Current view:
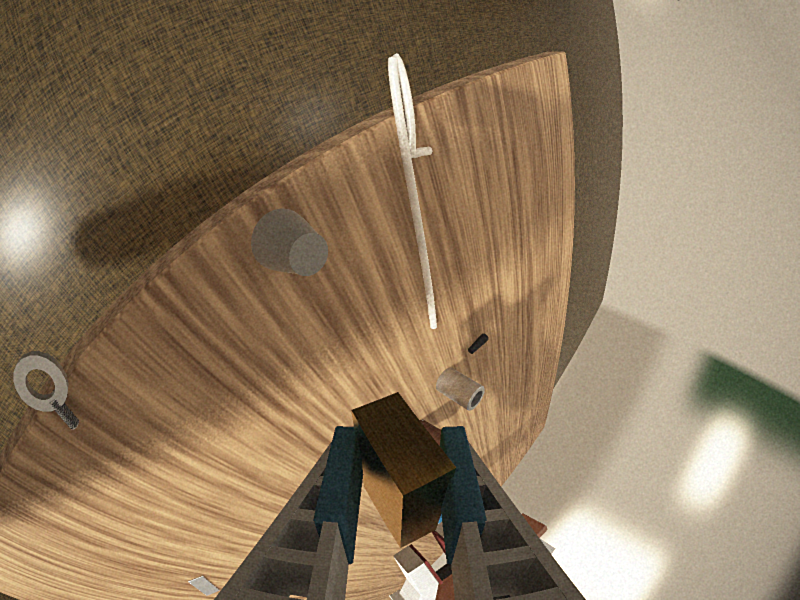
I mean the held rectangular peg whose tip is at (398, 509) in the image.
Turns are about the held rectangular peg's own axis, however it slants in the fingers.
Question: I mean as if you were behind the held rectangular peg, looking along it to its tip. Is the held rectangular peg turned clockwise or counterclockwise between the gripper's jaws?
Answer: counterclockwise
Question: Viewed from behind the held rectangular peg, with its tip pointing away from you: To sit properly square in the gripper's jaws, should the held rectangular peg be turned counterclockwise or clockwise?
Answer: clockwise
